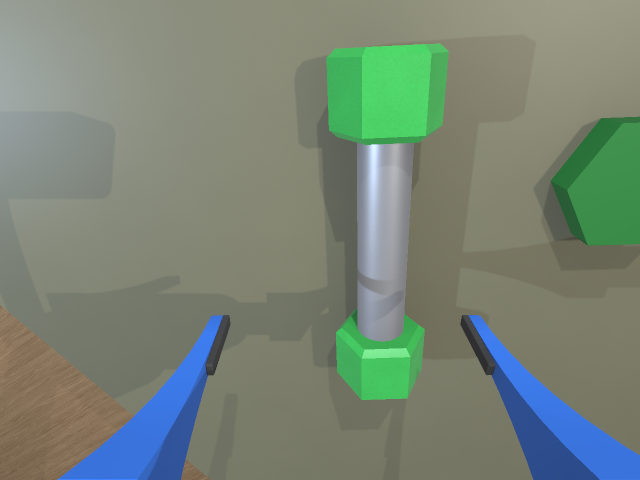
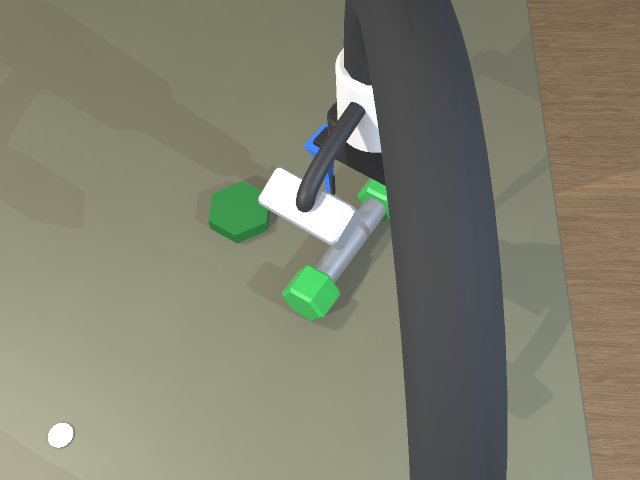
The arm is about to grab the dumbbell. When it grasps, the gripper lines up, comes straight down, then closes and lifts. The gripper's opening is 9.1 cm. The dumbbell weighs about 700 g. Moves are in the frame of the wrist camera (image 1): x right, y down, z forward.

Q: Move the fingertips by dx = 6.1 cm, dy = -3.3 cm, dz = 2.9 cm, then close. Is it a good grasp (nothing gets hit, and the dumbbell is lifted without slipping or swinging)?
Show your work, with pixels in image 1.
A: Open fingertips: [374, 237] and [568, 237]
Their height above the table: 2.2 cm
Way in: a finger hits the dumbbell at [375, 241].
Answer: No.
